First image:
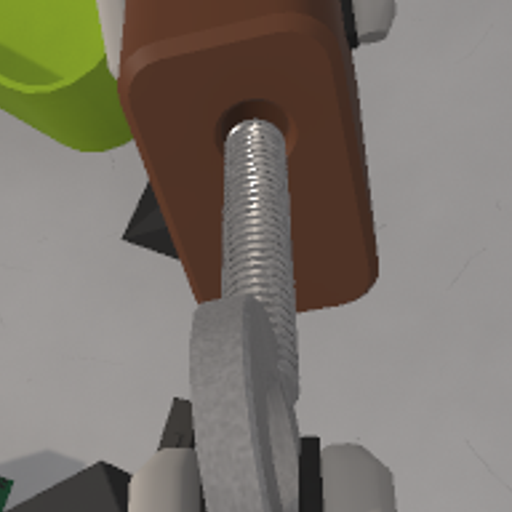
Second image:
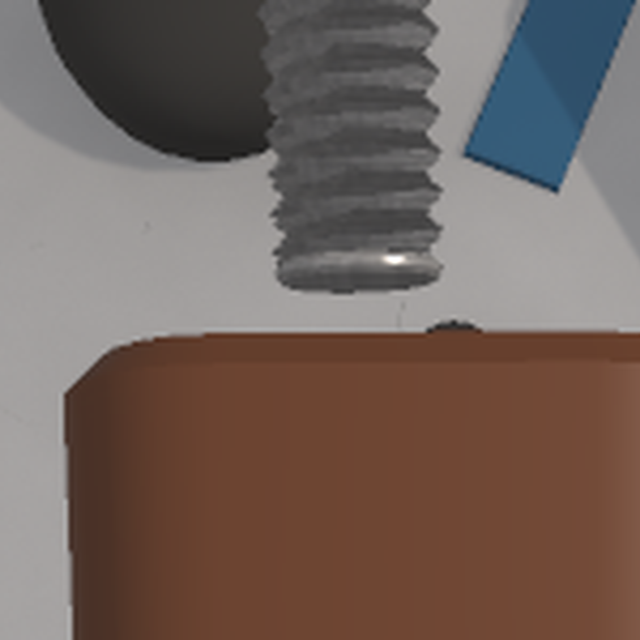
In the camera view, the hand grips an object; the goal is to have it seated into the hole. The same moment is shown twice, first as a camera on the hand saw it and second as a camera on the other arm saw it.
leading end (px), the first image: x=255, y=146
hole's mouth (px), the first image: x=255, y=135
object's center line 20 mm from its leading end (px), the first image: x=257, y=296
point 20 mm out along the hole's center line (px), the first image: x=260, y=309
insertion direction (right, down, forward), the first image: [0.00, -0.83, 0.56]
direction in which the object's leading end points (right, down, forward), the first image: [0.00, -0.74, 0.68]
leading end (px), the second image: x=359, y=282
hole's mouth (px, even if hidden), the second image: x=368, y=408
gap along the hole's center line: 3.2 mm
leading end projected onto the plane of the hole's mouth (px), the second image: x=360, y=399
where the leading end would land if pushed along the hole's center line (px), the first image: x=254, y=122
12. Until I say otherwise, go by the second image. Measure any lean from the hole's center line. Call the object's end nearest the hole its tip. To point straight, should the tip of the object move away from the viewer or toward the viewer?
toward
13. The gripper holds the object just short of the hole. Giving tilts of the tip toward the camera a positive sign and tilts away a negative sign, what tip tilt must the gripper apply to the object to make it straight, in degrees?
+8°
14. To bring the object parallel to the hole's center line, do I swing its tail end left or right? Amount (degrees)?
right, 2 degrees
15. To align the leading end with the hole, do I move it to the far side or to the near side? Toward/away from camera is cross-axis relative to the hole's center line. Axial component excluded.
far side
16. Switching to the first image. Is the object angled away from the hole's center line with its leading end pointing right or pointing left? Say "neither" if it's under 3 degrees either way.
neither
